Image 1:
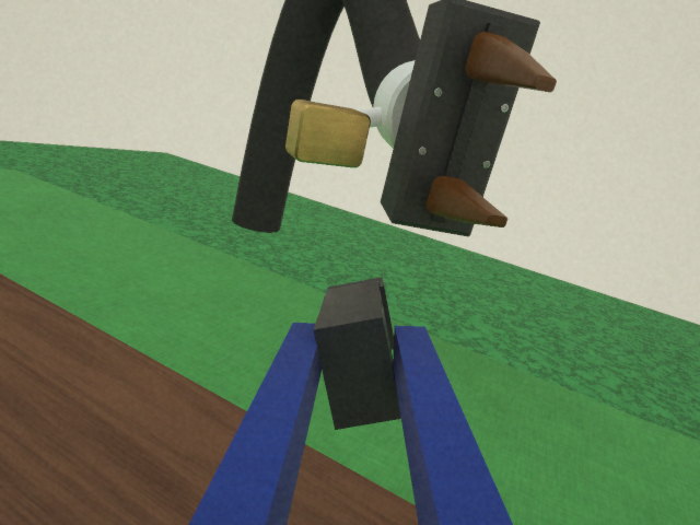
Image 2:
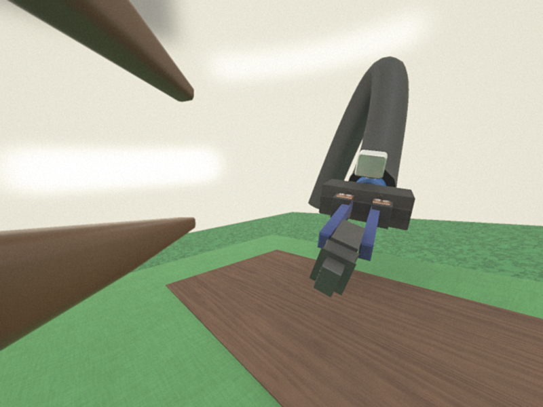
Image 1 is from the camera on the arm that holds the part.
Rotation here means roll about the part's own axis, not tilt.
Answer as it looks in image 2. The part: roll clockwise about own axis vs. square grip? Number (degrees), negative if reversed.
13
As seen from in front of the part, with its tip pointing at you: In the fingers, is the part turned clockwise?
Yes
